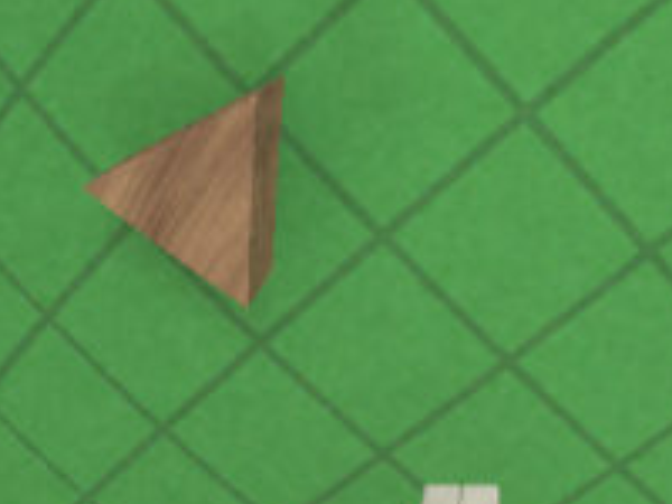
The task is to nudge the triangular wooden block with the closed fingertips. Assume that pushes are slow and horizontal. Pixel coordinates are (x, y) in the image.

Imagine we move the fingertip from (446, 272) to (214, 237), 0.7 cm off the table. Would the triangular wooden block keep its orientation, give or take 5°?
No
